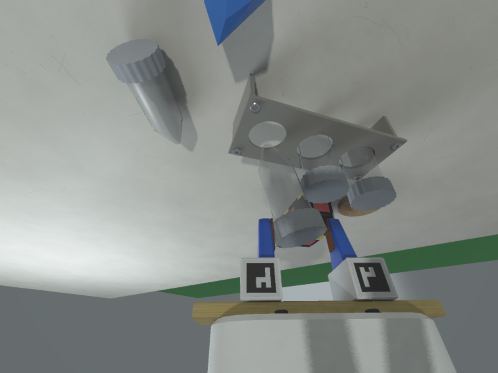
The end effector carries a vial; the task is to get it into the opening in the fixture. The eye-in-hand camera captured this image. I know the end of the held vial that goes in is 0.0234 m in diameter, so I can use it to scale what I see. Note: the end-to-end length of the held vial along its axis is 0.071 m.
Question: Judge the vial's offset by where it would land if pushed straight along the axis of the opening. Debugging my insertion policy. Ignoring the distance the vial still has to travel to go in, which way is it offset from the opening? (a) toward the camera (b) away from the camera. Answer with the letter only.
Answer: b
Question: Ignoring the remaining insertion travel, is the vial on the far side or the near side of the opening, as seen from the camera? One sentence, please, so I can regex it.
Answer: It is on the far side.
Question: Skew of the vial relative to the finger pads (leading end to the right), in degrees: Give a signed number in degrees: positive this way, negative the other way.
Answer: -13
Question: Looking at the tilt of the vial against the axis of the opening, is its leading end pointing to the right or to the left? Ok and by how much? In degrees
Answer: Left, 12°
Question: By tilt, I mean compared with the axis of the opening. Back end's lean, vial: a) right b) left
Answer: a
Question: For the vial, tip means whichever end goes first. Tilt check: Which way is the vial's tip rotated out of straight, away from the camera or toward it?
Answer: The tip is rotated 2° toward the camera.
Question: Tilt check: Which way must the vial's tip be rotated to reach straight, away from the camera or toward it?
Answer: The tip must be rotated 2° away from the camera.
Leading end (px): (266, 146)
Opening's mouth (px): (267, 136)
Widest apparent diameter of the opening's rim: 38 px
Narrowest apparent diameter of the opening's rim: 28 px
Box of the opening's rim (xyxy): [248, 121, 286, 149]
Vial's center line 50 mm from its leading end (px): (289, 206)
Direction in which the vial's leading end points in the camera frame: [-0.23, -0.81, 0.54]
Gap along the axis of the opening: 2.8 mm
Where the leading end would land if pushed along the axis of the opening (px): (266, 143)
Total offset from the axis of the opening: 6.7 mm
